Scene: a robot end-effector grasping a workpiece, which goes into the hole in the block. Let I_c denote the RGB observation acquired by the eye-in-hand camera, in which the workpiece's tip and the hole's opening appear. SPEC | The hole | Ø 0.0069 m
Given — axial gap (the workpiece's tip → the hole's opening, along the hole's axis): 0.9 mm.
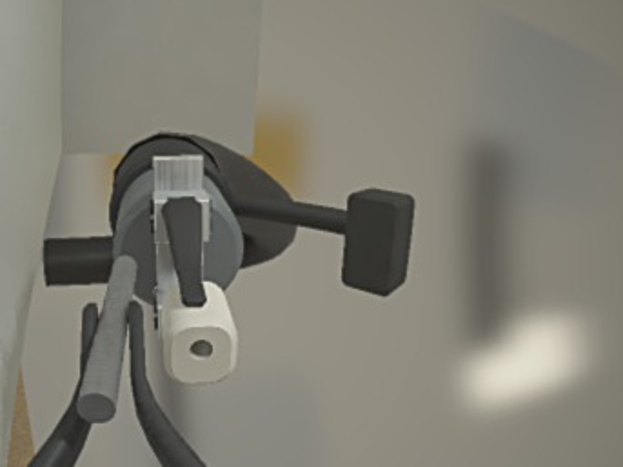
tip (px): (125, 266)
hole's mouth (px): (201, 349)
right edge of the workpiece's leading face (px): (136, 265)
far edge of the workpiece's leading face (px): (126, 277)
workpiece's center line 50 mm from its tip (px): (102, 378)
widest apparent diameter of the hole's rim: 24 px
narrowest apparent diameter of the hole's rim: 20 px
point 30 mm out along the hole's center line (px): (213, 416)

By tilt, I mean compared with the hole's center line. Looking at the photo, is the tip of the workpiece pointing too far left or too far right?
It's pointing too far right.

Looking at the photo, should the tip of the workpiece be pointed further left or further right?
It should be pointed further left.

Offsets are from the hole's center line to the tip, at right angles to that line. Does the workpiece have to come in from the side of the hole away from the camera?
No

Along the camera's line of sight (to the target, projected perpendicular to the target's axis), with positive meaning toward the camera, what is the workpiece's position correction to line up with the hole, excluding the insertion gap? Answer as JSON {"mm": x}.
{"mm": -28}

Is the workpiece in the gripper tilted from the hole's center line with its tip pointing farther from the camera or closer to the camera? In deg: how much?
0 degrees
